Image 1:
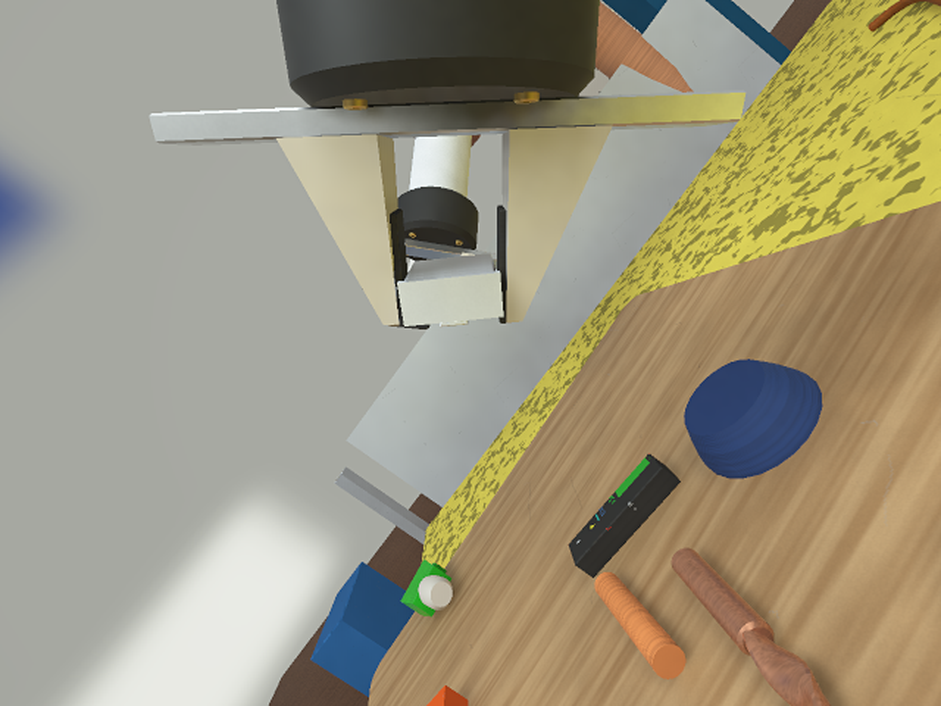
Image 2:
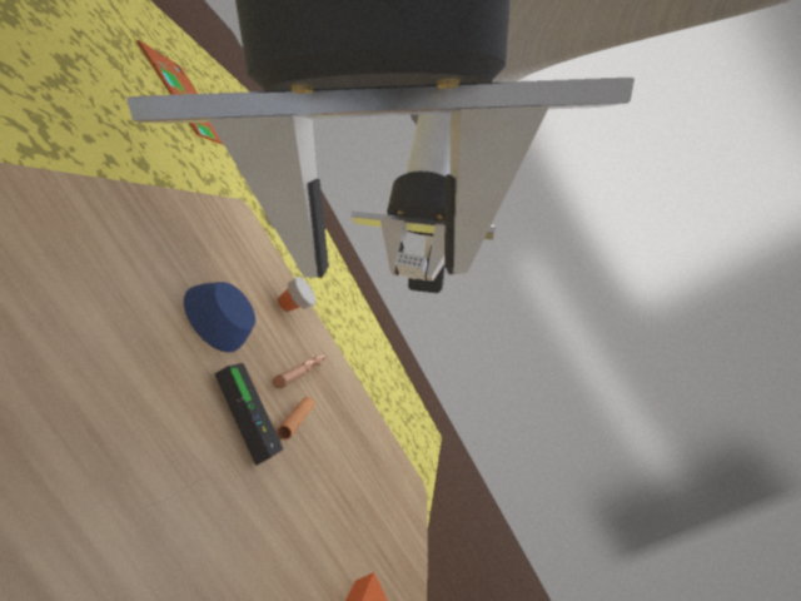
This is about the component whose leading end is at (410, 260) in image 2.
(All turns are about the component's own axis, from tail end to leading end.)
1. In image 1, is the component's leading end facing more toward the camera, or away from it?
Away
